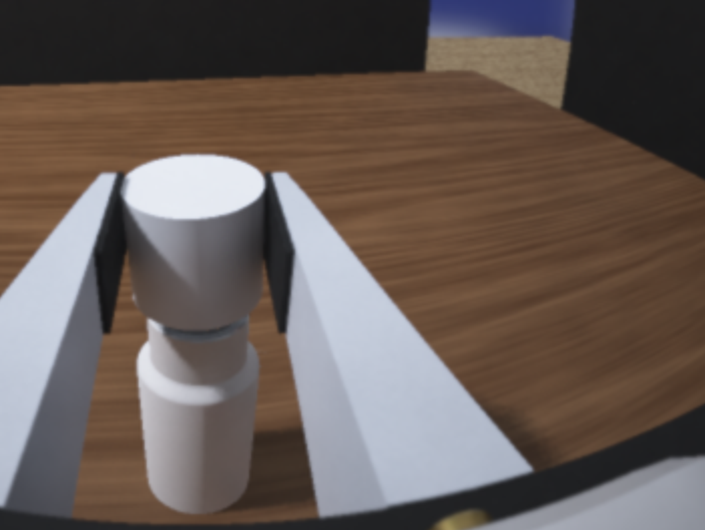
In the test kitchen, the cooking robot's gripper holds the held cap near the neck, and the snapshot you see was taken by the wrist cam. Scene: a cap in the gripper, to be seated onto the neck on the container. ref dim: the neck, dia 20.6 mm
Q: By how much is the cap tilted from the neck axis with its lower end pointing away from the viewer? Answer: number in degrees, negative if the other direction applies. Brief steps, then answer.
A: If it were straight, the cap would be seen about 53° from end-on
It's seen about 53° from end-on
Its upper end leans 53 - 53 = 0°
So: 0
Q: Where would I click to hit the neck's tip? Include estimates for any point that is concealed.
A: (198, 308)
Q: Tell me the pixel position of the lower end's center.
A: (197, 289)
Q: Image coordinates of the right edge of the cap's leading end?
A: (262, 286)
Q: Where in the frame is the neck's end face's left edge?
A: (149, 307)
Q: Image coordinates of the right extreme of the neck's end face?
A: (247, 307)
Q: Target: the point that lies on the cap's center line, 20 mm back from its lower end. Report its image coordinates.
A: (193, 200)
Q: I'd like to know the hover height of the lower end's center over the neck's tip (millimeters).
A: 5.4 mm
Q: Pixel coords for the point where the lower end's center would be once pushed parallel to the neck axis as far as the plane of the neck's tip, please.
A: (197, 311)
